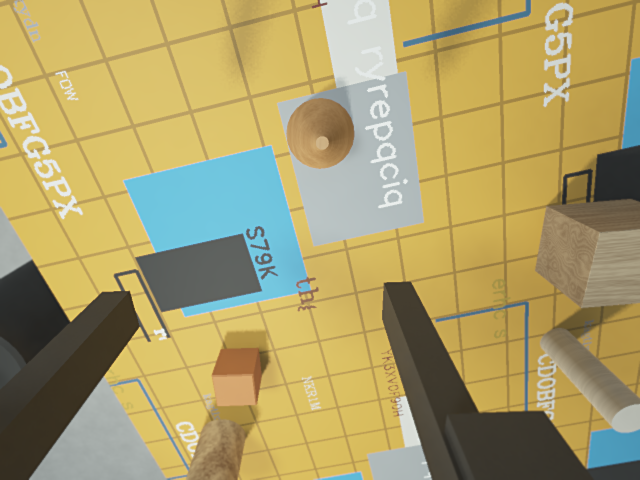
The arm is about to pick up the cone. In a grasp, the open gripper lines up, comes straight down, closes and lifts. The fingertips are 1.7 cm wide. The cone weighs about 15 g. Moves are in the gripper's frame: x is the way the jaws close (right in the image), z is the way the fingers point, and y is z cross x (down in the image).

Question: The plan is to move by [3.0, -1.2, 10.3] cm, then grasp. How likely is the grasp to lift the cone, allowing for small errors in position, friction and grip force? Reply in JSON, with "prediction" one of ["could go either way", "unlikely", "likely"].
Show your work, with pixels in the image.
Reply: Open fingertips: [251, 200] and [400, 196]
Their height above the table: 2.1 cm
Way in: clear.
Between the pads: nothing. They close 1.7 cm to the side of it.
Answer: {"prediction": "unlikely"}

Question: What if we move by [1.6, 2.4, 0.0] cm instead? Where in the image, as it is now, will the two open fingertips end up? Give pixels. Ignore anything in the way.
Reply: [187, 355] and [417, 346]

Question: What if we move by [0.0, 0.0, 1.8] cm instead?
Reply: [154, 285] and [374, 277]
